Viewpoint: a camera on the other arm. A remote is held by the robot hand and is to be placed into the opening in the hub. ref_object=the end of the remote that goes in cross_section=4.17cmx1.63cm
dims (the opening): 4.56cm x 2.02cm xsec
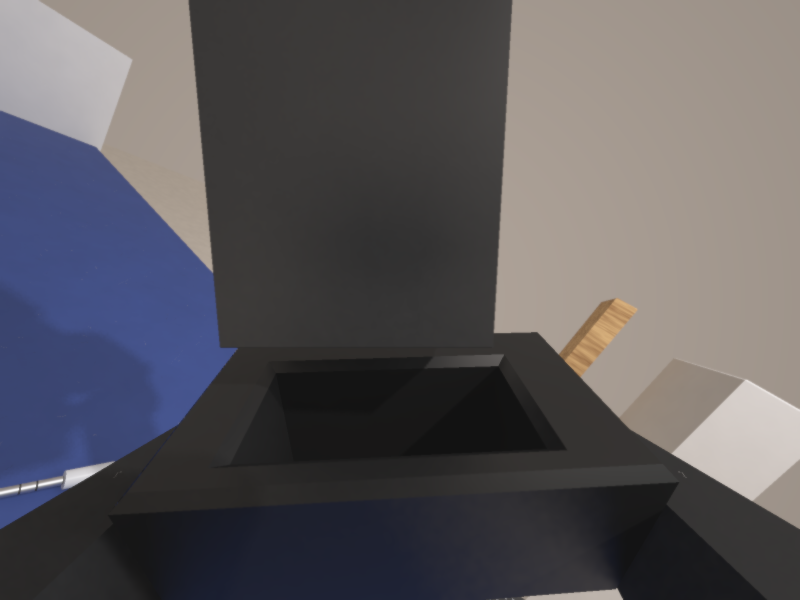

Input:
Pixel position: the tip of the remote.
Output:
(363, 334)

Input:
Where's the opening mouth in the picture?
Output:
(391, 397)

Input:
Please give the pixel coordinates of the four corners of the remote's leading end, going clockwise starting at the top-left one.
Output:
(219, 348), (265, 323), (467, 323), (493, 348)

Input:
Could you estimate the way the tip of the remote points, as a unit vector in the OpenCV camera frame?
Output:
[-0.01, 0.99, 0.15]

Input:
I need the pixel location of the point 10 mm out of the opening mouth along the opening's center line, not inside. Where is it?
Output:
(390, 348)

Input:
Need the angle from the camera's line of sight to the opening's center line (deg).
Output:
48

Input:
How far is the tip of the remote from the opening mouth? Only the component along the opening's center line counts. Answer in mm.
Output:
8.8 mm

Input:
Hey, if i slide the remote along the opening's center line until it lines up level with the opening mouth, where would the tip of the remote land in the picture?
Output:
(365, 373)

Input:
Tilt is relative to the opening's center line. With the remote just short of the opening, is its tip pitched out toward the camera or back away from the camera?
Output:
Out toward the camera

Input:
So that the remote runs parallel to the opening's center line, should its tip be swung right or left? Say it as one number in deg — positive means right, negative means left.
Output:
1

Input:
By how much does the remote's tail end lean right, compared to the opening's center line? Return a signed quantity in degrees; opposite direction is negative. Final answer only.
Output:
1

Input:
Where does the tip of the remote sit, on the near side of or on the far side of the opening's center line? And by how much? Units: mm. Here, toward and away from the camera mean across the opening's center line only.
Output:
6.9 mm to the far side

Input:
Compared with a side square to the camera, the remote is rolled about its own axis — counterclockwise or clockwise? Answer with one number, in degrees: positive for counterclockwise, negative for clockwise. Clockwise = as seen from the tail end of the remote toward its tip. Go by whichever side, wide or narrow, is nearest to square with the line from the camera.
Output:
-6
